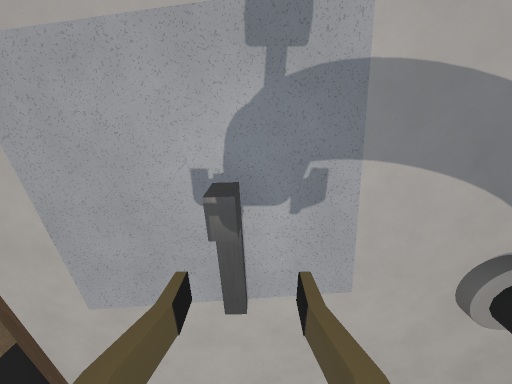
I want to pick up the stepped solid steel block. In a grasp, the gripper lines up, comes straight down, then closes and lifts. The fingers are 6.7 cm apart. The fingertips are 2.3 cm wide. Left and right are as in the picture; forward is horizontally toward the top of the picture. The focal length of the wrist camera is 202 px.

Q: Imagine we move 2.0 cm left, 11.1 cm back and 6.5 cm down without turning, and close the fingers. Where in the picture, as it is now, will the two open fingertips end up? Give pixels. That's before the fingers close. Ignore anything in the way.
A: (202, 316) and (262, 316)

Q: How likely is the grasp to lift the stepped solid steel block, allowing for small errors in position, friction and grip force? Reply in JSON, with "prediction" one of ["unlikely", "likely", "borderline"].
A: {"prediction": "unlikely"}

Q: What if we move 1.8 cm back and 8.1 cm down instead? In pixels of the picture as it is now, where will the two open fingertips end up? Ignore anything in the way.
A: (217, 237) and (281, 237)

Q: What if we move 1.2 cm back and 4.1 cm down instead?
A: (207, 258) and (287, 258)

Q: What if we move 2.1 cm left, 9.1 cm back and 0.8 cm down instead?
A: (180, 363) and (261, 364)

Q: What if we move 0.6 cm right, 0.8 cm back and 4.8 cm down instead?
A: (216, 249) and (293, 249)
